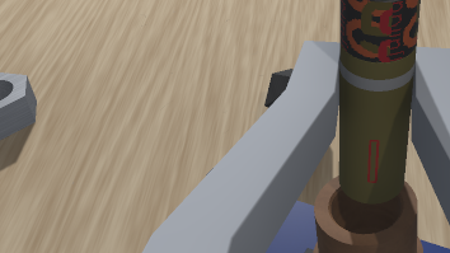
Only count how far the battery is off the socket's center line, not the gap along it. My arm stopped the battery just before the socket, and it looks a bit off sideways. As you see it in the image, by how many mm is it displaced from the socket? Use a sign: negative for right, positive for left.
-1.8 mm

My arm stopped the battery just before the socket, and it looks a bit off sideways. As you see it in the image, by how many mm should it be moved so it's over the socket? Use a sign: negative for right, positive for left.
+1.8 mm

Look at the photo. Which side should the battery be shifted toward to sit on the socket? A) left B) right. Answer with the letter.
A

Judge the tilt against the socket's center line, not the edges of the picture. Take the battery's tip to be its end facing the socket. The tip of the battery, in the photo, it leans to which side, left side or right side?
left

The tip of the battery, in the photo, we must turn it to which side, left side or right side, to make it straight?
right

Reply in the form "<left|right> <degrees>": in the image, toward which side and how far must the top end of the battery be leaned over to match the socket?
left 3

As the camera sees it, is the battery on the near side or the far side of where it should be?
the far side

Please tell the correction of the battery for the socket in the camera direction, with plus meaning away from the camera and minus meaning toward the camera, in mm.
-7.7 mm

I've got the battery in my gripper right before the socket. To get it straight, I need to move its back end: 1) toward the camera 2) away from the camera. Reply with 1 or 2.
2

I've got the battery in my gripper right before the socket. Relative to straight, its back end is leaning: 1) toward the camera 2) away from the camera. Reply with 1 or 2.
1

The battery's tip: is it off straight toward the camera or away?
Away, by 2°.
